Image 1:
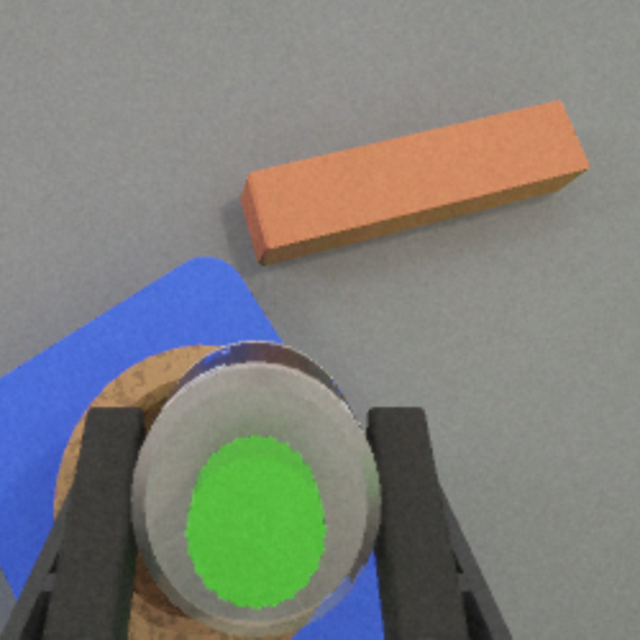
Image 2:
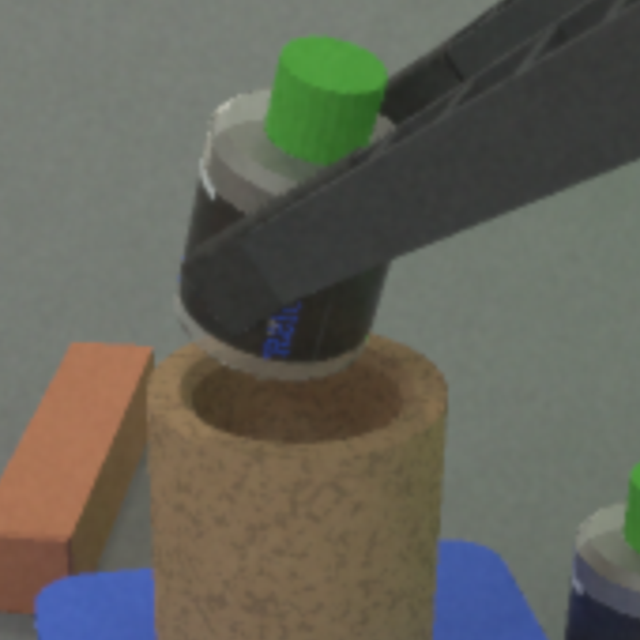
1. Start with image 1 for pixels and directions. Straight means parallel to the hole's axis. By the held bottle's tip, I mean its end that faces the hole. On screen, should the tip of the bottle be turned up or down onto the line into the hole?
down

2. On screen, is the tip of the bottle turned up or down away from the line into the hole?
up

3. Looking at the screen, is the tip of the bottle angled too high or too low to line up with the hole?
Too high

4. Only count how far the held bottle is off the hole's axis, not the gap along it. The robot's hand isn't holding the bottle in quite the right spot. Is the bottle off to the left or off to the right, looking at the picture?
It's off to the right.

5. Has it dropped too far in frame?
No

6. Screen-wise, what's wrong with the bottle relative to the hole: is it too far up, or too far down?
It's too far up on the screen.

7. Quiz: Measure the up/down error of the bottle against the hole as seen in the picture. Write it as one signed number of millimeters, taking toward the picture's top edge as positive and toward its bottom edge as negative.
+8 mm

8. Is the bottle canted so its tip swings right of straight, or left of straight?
Right

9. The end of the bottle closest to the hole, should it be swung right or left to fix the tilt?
It should be swung left.

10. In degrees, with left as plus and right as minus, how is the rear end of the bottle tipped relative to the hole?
+6°
